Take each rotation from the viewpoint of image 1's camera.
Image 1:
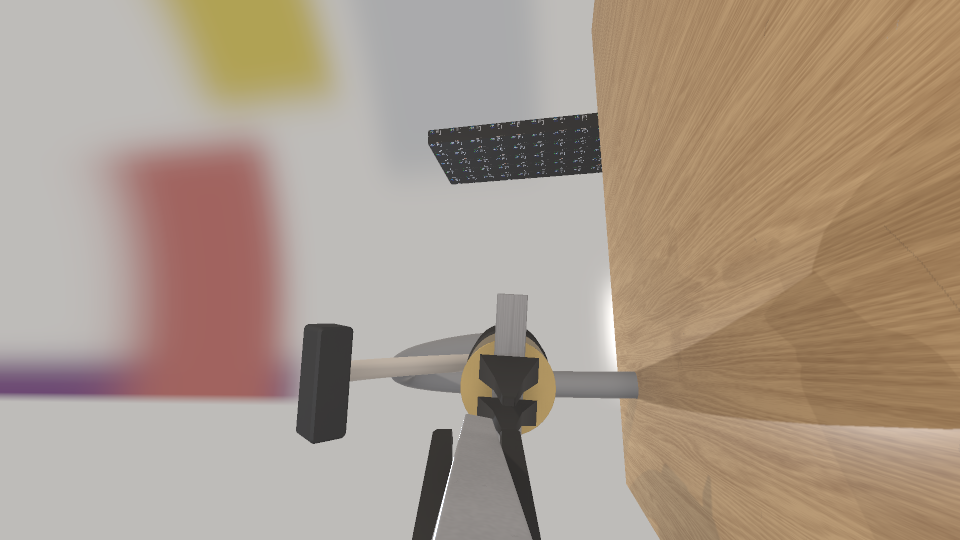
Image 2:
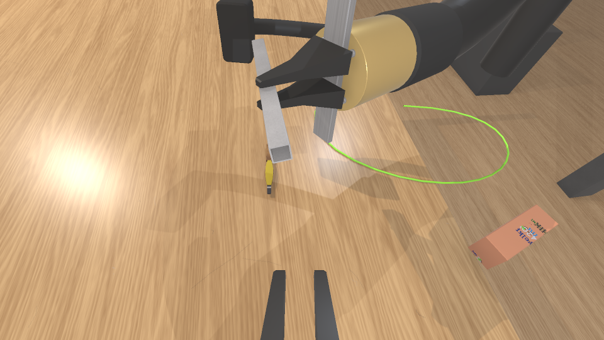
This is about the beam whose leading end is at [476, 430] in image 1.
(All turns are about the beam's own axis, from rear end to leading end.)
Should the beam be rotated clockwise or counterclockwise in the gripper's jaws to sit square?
Counterclockwise

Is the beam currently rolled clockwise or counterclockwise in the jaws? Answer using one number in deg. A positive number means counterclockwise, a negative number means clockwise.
-11

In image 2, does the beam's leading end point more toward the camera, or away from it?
Toward
